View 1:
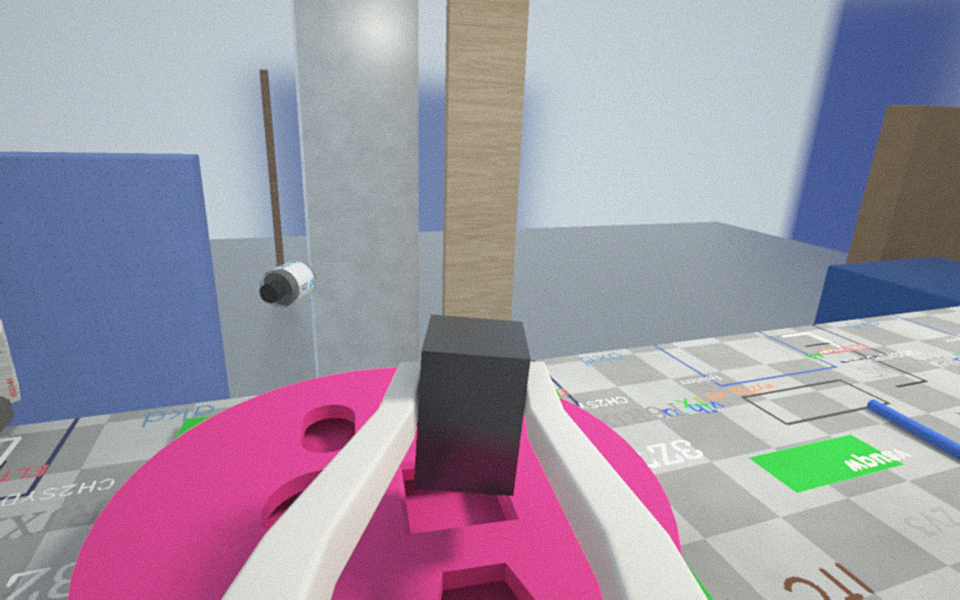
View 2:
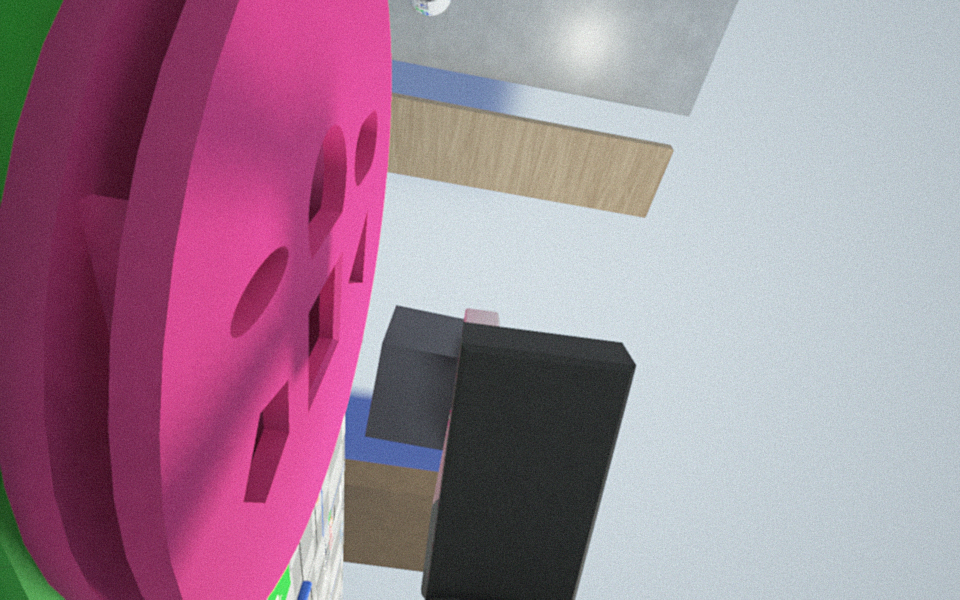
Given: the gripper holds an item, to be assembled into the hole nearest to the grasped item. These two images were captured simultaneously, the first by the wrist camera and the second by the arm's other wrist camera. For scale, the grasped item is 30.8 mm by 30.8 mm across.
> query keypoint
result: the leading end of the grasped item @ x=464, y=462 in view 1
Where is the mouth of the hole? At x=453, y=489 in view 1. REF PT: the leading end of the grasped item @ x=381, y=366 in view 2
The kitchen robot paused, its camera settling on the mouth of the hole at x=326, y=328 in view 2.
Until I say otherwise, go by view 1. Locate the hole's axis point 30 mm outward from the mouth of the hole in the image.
x=455, y=417
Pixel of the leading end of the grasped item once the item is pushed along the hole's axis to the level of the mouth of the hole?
x=463, y=513
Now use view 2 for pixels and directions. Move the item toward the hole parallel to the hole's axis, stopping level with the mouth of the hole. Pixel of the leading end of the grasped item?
x=314, y=356
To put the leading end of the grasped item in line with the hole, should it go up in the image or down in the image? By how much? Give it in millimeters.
Up, 9 mm
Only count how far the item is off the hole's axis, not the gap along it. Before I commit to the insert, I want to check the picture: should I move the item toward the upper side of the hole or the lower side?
Move it toward the upper side in the picture.
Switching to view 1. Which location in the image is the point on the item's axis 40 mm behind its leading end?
x=474, y=352
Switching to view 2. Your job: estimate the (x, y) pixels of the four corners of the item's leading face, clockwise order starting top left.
x=396, y=304, x=380, y=385, x=364, y=436, x=381, y=342
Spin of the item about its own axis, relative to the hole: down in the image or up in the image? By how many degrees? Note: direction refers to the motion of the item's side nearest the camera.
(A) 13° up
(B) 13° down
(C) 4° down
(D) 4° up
A
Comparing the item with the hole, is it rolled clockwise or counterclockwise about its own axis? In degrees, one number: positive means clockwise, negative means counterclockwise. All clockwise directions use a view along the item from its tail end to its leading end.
13
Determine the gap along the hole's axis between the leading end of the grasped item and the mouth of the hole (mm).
21 mm
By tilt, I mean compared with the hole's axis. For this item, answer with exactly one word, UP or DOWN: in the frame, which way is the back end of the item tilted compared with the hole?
DOWN
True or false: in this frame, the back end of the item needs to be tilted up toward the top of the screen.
True
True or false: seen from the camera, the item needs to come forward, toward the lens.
False
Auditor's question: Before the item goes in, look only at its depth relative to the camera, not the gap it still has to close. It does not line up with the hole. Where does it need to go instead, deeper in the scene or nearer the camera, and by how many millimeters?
Deeper in the scene, 10 mm
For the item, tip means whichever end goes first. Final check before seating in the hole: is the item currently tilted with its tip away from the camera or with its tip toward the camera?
It is tilted with its tip 2° toward the camera.
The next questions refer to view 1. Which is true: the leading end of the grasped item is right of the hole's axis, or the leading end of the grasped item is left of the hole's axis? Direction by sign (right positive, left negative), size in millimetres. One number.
4
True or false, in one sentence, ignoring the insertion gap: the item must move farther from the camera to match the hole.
True, it must move farther from the camera.
